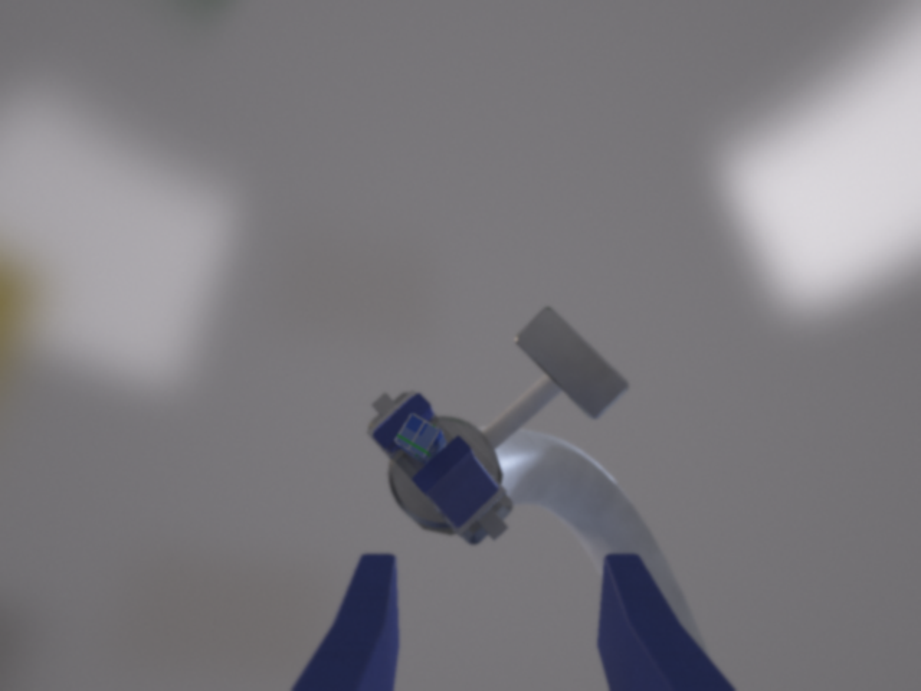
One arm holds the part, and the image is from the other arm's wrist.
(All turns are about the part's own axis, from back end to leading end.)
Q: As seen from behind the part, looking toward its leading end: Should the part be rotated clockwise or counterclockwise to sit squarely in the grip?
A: counterclockwise
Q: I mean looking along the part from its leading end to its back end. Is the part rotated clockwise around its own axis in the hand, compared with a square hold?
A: no
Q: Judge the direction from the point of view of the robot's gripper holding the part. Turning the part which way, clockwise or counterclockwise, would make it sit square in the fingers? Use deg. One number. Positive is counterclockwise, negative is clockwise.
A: 17
